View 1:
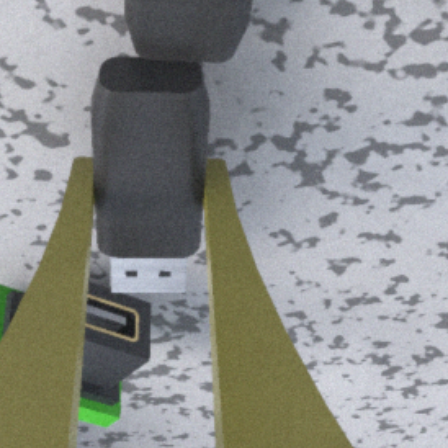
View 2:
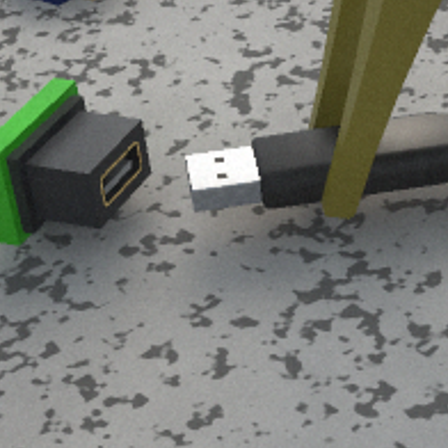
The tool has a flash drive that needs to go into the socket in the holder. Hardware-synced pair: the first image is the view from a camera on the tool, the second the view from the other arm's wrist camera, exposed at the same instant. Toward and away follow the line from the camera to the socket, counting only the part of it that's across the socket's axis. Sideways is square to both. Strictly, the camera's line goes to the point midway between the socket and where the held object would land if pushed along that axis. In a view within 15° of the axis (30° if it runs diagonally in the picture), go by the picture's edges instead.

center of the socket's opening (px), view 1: (104, 316)
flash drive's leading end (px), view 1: (148, 281)
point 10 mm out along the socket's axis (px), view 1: (136, 291)
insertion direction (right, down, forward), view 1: [-0.58, 0.50, 0.64]
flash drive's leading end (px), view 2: (189, 183)
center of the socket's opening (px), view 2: (121, 173)
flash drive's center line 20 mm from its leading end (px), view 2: (303, 167)
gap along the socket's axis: 13.6 mm
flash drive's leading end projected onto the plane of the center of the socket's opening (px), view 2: (121, 173)
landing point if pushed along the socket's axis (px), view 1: (104, 316)

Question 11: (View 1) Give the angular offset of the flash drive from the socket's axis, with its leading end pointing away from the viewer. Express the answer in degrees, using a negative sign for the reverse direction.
22

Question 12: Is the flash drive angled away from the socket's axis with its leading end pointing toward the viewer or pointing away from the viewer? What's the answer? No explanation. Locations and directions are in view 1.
away

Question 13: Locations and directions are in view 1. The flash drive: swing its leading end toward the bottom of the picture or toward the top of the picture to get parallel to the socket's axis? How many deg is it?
up, 25°

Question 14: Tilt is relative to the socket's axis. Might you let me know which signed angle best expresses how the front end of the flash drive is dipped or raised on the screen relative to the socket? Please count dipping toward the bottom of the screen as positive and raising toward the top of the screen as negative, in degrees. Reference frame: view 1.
+25°

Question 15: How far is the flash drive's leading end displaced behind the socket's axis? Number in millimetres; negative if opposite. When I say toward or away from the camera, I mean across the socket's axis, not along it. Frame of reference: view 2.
0.0
